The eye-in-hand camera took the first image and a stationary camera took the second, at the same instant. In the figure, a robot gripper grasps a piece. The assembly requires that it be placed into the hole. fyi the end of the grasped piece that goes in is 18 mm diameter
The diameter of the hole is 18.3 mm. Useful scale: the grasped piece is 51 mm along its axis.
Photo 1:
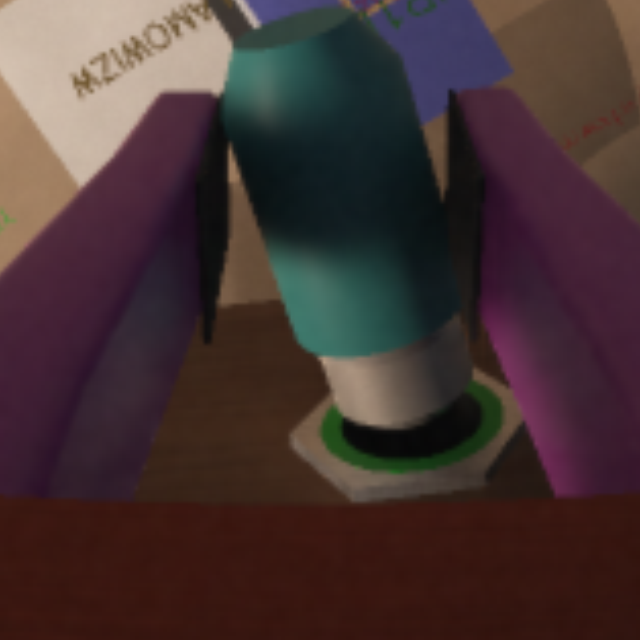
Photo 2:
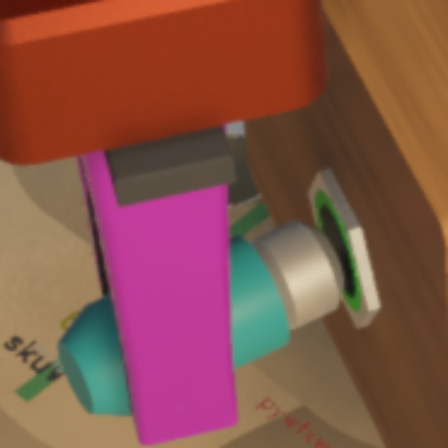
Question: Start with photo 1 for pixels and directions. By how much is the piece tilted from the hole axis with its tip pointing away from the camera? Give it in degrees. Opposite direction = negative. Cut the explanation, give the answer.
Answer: 0
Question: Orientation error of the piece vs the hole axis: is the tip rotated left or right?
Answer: Right
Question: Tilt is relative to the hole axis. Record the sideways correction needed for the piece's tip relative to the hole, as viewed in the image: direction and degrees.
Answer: Left, 9°
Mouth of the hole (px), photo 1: [412, 420]
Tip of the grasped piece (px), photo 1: [409, 400]
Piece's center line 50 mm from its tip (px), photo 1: [296, 39]
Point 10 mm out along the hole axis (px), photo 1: [403, 354]
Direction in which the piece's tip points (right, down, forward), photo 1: [0.29, 0.93, 0.22]
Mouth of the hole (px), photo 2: [337, 250]
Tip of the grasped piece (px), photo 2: [327, 258]
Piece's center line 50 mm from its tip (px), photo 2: [82, 374]
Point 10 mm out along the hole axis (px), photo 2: [286, 267]
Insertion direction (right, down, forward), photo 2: [0.92, -0.28, 0.27]
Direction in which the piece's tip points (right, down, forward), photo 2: [0.85, -0.37, 0.37]
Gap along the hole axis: 0.22 cm
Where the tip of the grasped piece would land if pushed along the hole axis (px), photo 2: [338, 255]
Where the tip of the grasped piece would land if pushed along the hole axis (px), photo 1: [411, 414]
